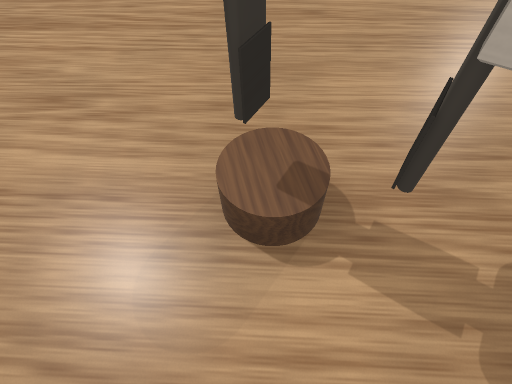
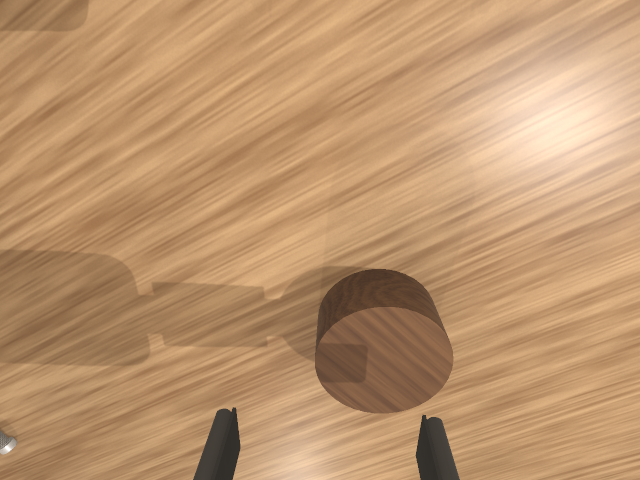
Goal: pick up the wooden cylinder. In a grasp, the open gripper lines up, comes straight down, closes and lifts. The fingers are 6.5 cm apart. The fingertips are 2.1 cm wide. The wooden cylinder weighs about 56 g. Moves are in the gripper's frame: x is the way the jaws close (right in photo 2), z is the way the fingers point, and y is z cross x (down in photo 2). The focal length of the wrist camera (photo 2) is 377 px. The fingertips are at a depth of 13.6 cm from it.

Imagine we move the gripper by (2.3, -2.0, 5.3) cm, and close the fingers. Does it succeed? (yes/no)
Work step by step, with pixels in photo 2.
Open fingertips: (311, 300) and (451, 305)
Their height above the table: 1.4 cm
Way in: clear.
The fingers overlap it by 1.8 cm from their tips.
Width at the pads: 5.6 cm
Once gripped, the pads press on it about 20° from head-on.
Weight: about 56 g
Center of mass: (379, 340), 2.1 cm horizontally from the middle of where it's gripped
The pads can hold that.
Answer: yes

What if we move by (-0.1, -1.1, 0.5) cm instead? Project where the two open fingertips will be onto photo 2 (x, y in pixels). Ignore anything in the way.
(238, 393) and (417, 400)
